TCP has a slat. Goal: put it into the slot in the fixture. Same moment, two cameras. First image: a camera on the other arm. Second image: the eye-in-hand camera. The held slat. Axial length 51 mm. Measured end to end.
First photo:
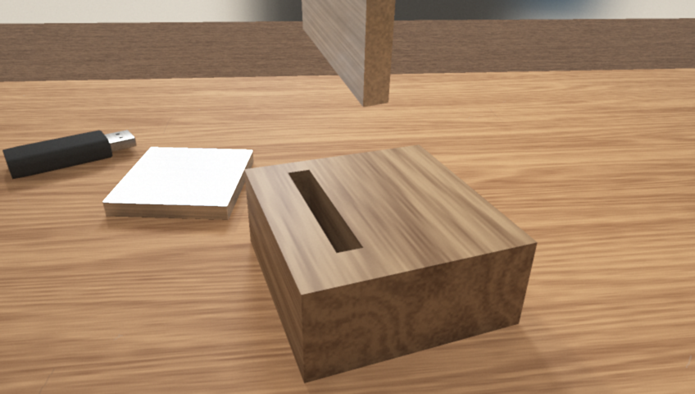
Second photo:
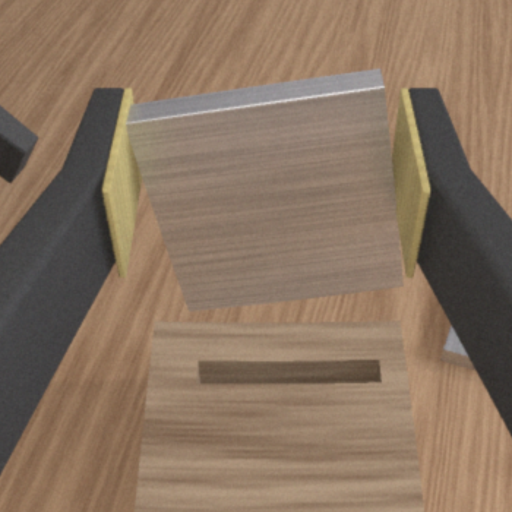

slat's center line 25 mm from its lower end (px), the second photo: [276, 205]
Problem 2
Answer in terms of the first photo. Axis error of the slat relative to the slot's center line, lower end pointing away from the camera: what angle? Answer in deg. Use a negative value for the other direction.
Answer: +11
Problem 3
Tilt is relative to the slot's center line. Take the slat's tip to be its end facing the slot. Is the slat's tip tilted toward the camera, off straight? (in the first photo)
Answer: No.
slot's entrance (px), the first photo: [321, 205]
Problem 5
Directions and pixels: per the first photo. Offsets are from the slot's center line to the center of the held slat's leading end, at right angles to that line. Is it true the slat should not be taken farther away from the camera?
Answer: Yes
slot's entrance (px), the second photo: [289, 372]
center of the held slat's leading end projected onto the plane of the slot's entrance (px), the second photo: [290, 390]
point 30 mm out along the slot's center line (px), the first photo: [320, 107]
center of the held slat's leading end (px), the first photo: [340, 62]
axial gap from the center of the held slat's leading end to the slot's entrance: 42 mm
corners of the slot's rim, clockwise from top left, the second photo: [197, 360], [379, 359], [381, 382], [196, 383]
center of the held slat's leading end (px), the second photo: [294, 290]
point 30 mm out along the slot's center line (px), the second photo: [291, 302]
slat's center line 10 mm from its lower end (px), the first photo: [340, 24]
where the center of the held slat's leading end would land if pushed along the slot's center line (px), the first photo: [339, 202]
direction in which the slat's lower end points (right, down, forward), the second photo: [0.17, 0.81, 0.56]
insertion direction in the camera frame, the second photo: [0.00, 0.78, 0.63]
